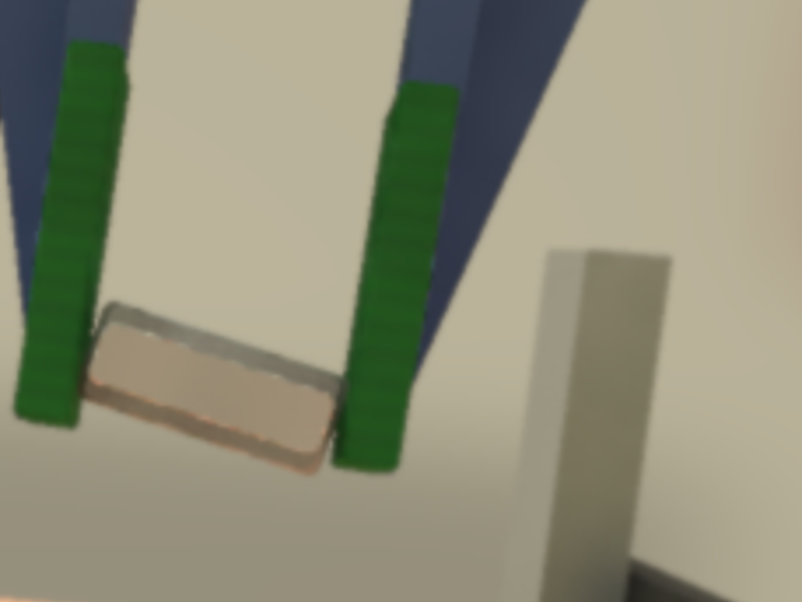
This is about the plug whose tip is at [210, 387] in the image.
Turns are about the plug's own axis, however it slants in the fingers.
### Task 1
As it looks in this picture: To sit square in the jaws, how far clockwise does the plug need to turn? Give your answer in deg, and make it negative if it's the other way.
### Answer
-10
